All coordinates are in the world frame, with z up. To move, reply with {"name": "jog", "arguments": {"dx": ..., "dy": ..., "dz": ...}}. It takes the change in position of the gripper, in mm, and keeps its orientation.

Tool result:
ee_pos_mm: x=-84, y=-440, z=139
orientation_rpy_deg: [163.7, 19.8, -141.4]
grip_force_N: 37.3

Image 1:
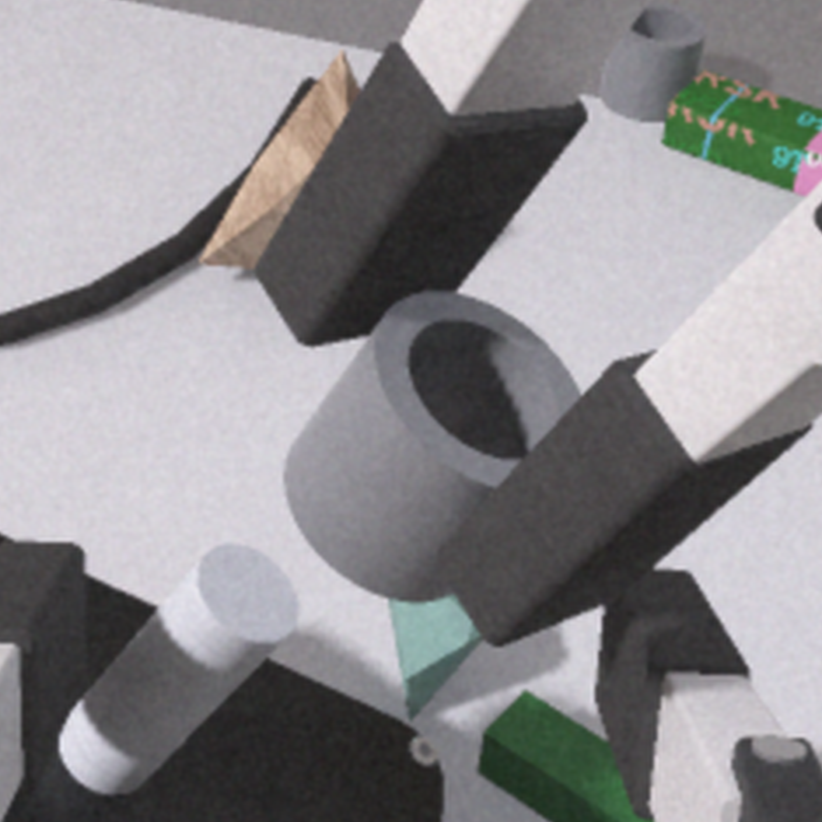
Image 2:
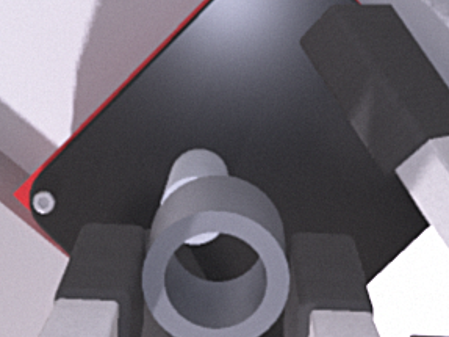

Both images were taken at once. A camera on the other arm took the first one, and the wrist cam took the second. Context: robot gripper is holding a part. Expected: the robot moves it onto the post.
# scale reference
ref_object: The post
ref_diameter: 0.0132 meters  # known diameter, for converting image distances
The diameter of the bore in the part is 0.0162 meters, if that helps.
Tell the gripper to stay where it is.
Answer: {"name": "jog", "arguments": {"dx": 0, "dy": 0, "dz": 0}}
